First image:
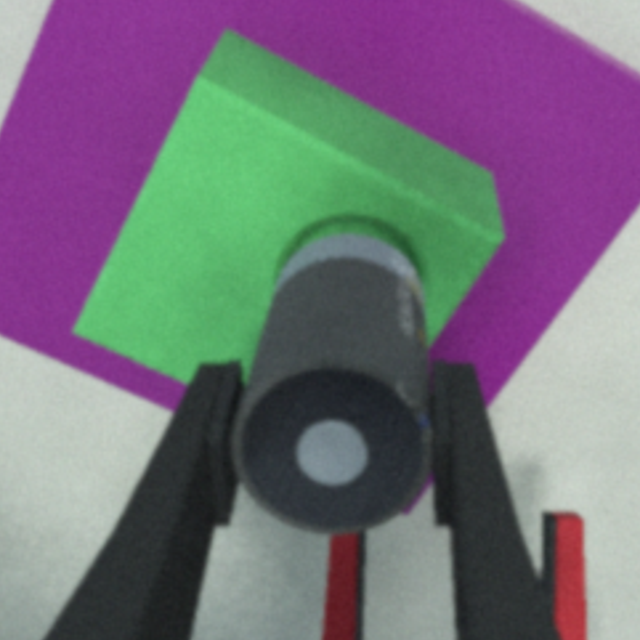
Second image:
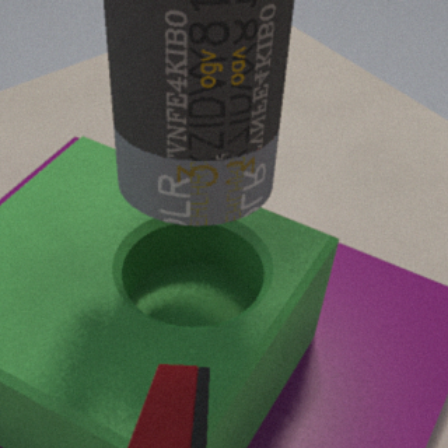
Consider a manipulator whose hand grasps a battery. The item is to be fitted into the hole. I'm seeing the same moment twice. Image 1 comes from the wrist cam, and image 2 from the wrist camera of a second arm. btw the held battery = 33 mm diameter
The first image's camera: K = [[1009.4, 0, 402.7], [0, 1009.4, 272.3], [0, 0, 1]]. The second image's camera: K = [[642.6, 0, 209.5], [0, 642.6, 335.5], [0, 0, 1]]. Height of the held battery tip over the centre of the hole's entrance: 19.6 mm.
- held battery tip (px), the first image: (349, 304)
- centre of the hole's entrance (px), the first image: (352, 285)
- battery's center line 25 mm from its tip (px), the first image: (343, 354)
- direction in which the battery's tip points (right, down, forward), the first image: [-0.01, -0.36, 0.93]
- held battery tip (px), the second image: (195, 181)
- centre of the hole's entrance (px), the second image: (193, 265)
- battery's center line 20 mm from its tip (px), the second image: (197, 90)
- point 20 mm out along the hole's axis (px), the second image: (193, 198)
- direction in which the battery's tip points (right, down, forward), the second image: [-0.03, 0.70, 0.71]
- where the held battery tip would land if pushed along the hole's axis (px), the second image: (195, 247)
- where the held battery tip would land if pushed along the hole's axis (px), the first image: (353, 263)
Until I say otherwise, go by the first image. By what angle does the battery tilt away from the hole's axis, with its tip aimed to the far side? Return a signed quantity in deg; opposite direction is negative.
7
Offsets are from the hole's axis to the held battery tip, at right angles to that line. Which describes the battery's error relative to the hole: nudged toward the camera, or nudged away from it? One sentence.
It's nudged toward the camera.
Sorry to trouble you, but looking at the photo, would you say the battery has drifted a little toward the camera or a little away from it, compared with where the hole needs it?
toward
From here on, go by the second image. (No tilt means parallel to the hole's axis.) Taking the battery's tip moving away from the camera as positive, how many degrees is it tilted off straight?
-7°
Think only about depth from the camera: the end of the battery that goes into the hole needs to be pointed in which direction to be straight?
Away from the camera
